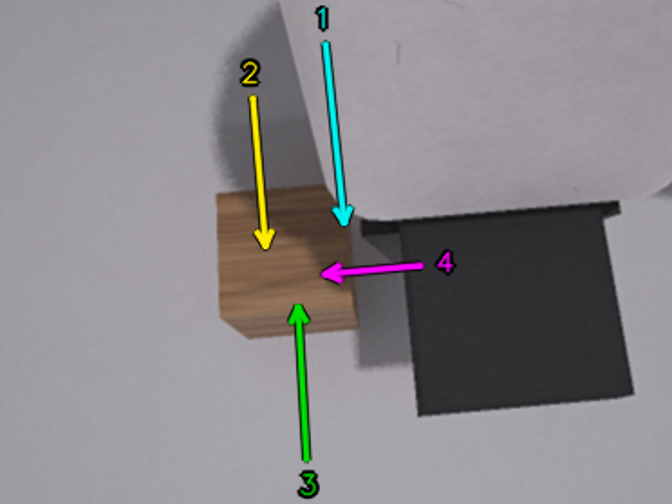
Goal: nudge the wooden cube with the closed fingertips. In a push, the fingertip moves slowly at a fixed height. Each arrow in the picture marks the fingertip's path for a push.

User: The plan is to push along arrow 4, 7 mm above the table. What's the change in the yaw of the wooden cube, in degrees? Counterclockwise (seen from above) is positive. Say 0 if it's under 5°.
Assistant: 0
